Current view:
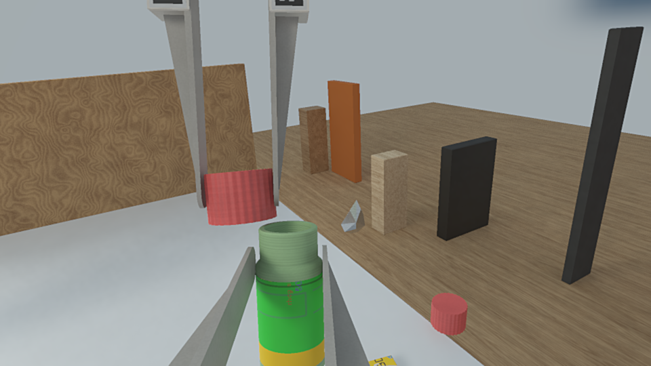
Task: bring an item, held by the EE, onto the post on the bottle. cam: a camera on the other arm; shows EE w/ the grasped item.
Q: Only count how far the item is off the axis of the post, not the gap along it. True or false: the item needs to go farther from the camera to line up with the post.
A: False

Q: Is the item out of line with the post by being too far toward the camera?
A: No

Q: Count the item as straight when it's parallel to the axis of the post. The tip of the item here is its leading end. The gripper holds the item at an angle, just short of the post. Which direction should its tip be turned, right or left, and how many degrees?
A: Left, 3 degrees

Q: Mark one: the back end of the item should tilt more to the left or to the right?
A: right

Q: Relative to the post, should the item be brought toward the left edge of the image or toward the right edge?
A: It should be brought toward the right edge.

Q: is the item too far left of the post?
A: yes

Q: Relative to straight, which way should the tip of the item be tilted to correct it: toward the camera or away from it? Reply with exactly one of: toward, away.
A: away
